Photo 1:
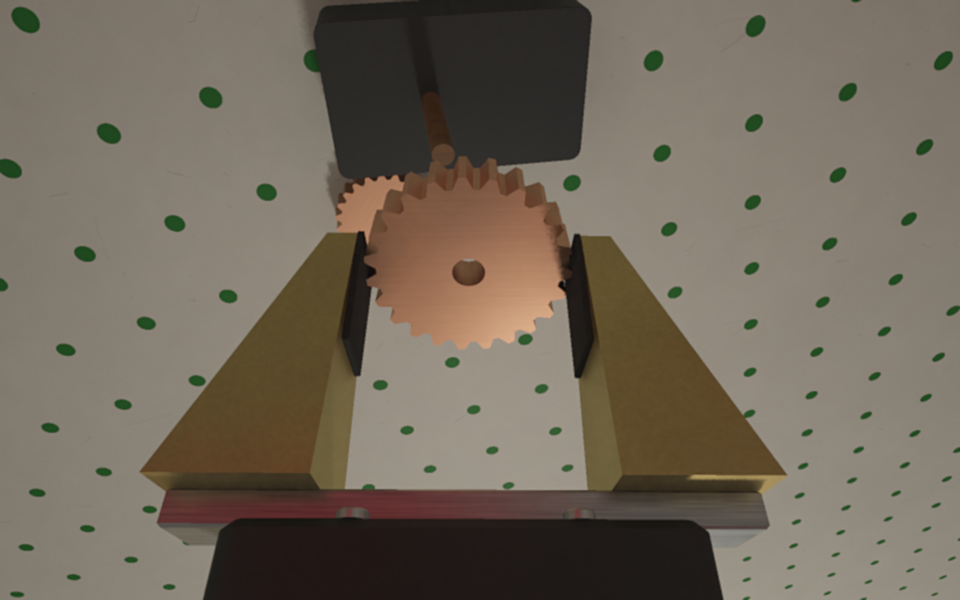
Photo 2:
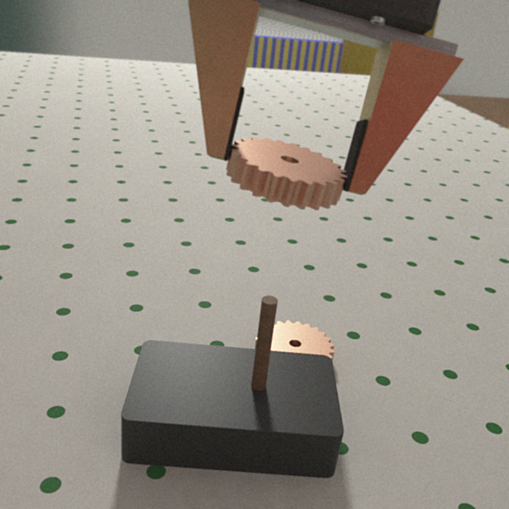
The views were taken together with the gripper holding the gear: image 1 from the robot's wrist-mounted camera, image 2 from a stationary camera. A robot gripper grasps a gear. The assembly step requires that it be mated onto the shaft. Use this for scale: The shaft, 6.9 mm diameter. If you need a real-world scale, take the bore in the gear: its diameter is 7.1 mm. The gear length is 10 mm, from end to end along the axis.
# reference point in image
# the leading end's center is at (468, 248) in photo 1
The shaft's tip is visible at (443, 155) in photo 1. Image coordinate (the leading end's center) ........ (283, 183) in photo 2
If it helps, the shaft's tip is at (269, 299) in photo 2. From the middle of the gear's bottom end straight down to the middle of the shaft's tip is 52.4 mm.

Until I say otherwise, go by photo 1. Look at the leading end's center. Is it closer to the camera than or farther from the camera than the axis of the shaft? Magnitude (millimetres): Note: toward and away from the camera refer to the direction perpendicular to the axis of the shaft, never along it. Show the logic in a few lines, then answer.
Photo 1: leading end at (468, 248), shaft at (443, 155)
Photo 2: leading end at (283, 183), shaft at (269, 299)
Let g be the gap along the axis, d the offset away from photo 1's camera, and s the offset to the right in photo 1
s ≈ 0.9 mm
In photo 1 it looks 21.2 mm out along the axis: 0.41 g + 0.91 d - 0.01 s = 21.2
In photo 2 it looks 44.2 mm out along the axis: 0.85 g + 0.51 d - 0.12 s = 44.2
Solving: g = 52.3 mm, d = -0.2 mm
Final answer: closer, 0.2 mm
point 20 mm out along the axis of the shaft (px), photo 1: (450, 185)
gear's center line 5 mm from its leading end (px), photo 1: (468, 260)
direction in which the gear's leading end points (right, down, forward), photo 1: [-0.01, -0.61, 0.79]
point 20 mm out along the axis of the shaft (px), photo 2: (275, 258)
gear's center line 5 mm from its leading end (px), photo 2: (286, 171)
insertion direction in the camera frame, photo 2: [-0.11, 0.88, 0.46]
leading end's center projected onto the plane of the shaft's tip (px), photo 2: (267, 300)
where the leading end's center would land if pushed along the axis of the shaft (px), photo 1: (445, 152)
